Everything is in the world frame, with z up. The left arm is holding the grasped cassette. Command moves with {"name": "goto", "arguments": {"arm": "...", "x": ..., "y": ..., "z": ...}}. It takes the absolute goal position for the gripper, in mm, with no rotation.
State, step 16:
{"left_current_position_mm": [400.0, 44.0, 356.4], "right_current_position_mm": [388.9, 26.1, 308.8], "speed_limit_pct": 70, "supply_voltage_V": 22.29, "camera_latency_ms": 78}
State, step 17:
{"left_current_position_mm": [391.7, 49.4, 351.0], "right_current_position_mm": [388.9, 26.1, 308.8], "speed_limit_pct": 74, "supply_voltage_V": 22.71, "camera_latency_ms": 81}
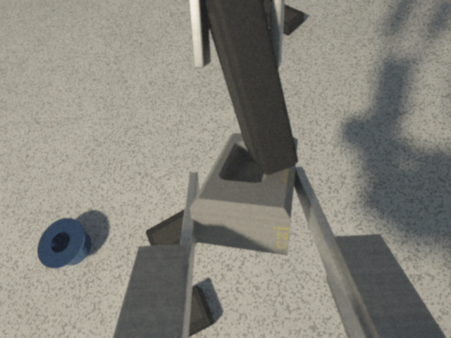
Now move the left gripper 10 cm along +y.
{"name": "goto", "arguments": {"arm": "left", "x": 391.7, "y": 149.4, "z": 351.0}}
